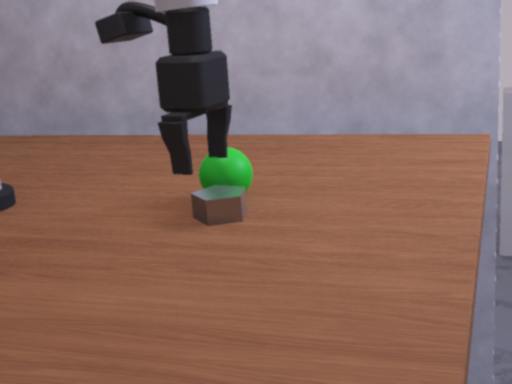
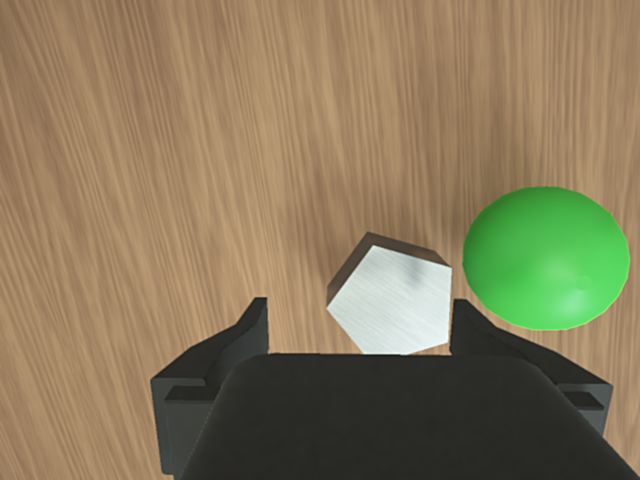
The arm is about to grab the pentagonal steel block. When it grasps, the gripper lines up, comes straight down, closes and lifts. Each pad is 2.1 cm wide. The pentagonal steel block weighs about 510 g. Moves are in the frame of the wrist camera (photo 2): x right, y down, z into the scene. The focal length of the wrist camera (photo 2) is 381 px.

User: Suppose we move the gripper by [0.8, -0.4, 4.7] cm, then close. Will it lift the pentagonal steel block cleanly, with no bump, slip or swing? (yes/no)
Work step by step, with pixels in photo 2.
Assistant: Open fingertips: [297, 295] and [435, 296]
Their height above the table: 1.6 cm
Way in: a finger hits the pentagonal steel block at [448, 328].
Answer: no
